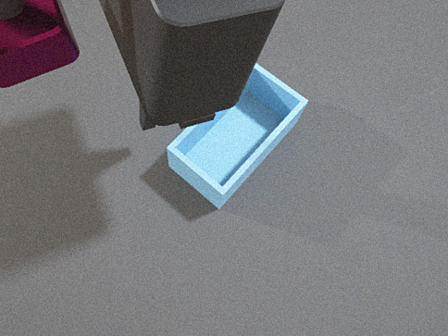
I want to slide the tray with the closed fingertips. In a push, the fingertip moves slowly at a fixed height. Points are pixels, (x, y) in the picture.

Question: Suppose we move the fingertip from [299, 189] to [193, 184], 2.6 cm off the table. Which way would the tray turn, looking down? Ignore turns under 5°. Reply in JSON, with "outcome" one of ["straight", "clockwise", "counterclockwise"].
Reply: {"outcome": "clockwise"}
